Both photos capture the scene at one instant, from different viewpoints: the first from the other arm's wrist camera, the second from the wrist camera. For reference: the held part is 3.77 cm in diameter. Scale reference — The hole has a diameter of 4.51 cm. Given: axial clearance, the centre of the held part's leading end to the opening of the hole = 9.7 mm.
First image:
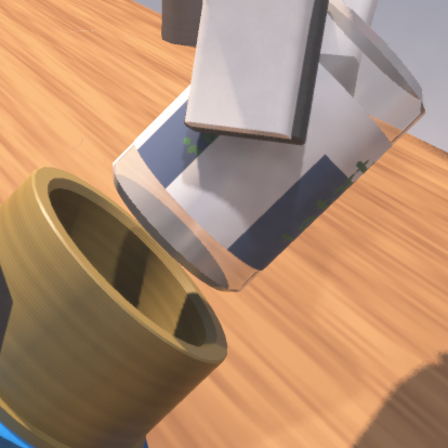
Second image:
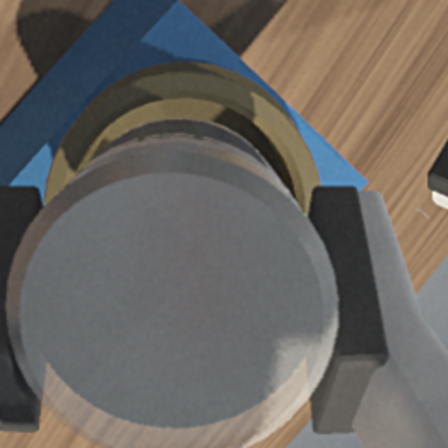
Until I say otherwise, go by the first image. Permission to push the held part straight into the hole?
Yes. It's lined up and straight, so push it straight in.
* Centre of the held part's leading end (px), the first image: (172, 231)
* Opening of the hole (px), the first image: (135, 260)
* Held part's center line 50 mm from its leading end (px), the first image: (345, 62)
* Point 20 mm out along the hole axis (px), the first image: (203, 193)
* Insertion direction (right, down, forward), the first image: [-0.71, 0.70, 0.09]
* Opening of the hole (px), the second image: (183, 214)
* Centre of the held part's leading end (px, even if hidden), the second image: (179, 219)
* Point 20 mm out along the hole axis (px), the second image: (181, 238)
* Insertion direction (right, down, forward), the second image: [0.00, -0.13, 0.99]
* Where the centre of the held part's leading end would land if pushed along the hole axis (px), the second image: (180, 208)
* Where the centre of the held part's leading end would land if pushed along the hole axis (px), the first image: (139, 263)
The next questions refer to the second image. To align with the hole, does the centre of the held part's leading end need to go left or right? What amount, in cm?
Right, 0.05 cm
